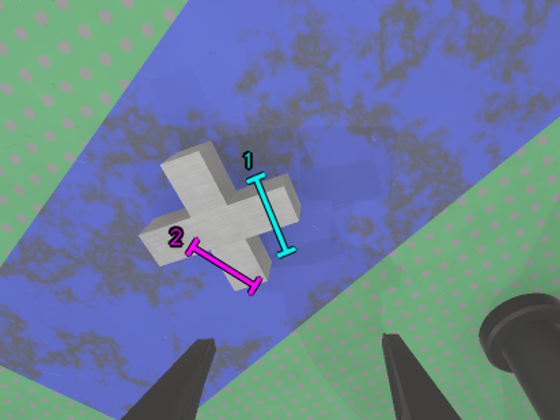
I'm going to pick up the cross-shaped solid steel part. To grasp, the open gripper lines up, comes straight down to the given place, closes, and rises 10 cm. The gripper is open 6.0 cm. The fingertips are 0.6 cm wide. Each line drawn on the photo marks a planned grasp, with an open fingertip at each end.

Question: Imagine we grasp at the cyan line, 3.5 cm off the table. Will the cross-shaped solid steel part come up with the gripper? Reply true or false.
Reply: false
